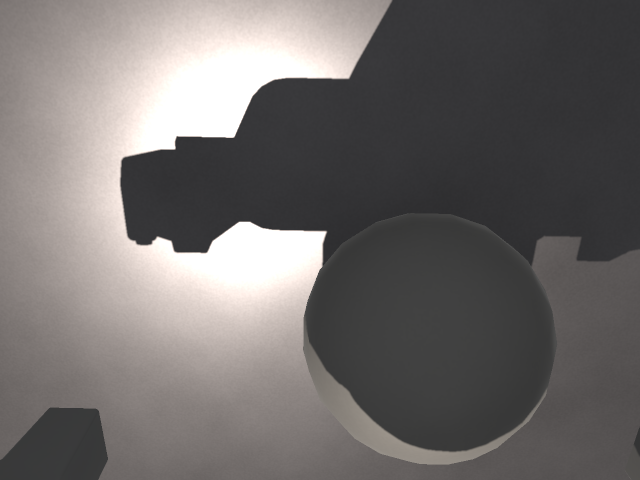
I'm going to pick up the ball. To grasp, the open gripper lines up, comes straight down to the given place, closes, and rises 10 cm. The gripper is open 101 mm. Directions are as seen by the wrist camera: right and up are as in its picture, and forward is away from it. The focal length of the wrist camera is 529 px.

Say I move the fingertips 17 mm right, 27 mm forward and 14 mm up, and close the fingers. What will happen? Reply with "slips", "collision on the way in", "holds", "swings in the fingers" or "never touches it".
holds
